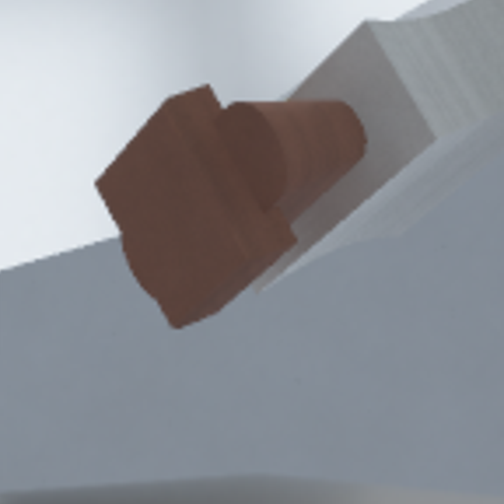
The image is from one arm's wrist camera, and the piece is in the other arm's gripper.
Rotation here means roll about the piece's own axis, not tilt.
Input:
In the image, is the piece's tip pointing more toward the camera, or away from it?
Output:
Toward
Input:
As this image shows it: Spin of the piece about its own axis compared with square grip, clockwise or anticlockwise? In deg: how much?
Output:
28° anticlockwise
